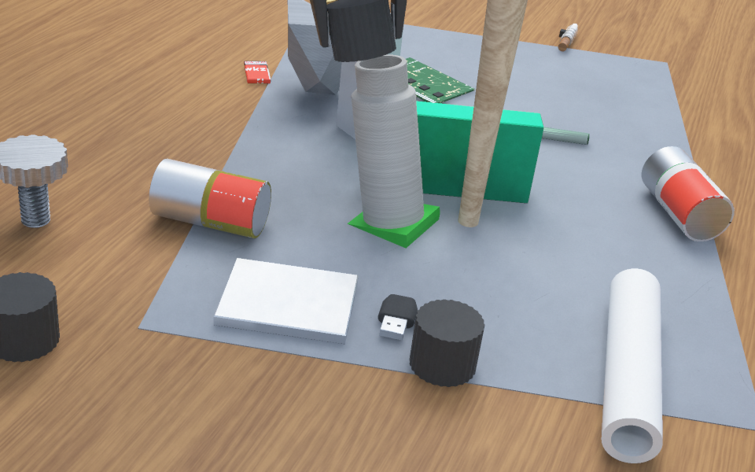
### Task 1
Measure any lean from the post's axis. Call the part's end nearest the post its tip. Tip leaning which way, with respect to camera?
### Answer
Toward the camera.

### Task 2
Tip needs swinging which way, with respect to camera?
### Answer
Away from the camera.

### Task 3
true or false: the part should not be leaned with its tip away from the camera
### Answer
false

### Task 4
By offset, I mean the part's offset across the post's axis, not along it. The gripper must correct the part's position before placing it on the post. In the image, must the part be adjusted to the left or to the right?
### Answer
To the right

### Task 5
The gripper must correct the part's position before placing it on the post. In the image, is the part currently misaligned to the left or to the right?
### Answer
To the left

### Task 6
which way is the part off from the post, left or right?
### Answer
left

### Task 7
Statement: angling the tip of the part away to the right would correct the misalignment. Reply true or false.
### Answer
false

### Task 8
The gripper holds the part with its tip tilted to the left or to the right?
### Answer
The tip is tilted to the right.

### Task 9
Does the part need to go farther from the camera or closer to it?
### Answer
Farther from the camera, by 25 mm.
